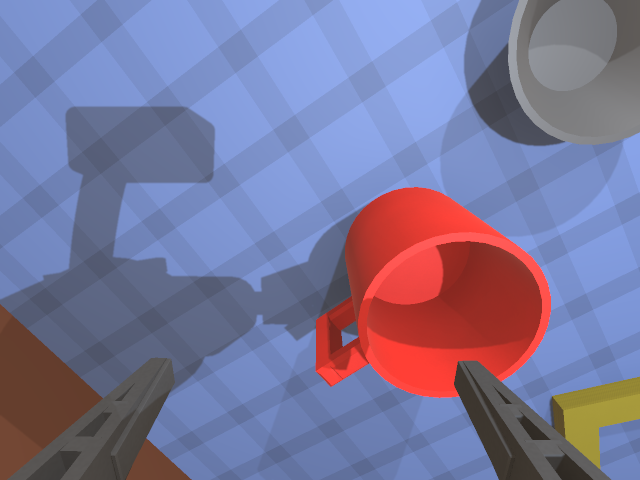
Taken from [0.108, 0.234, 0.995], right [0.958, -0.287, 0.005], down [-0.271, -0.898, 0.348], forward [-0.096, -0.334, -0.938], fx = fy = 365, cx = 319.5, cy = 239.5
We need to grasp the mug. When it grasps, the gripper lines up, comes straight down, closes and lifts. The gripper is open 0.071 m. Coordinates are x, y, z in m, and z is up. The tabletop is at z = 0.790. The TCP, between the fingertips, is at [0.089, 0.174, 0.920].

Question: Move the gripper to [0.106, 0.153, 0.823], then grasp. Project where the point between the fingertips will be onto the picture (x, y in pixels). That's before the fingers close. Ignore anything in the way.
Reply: [358, 265]

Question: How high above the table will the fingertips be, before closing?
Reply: 0.033 m

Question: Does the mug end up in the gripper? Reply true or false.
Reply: true
